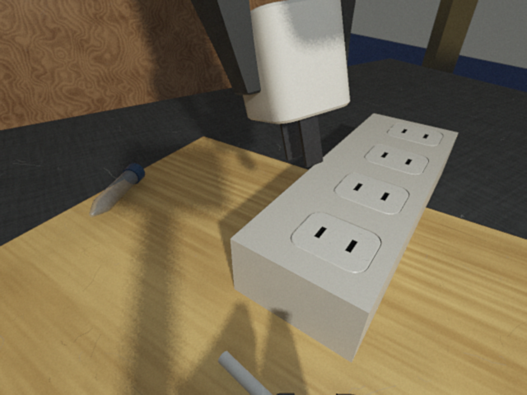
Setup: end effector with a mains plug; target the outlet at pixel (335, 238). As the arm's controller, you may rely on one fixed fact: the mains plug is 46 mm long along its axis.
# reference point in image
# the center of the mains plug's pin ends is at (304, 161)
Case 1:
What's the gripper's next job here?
Swing the mains plug's upper end 15 degrees right and 10 degrees towards the camera, pivoting on its tip. Roll it 28 degrees counterclockwise, as seen from its upper end. Shift the mains plug 15 mm right and 5 mm towards the camera. Then guide it straight in.
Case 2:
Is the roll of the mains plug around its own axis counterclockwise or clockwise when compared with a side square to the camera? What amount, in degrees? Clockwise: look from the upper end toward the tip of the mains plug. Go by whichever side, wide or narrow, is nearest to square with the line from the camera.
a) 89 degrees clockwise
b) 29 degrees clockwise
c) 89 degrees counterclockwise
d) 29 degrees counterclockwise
d
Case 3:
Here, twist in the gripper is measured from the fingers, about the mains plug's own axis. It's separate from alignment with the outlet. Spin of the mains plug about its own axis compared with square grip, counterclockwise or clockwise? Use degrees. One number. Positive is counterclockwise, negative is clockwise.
0
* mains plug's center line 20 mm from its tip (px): (294, 102)
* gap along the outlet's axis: 29 mm
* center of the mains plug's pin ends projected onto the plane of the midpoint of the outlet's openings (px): (298, 224)
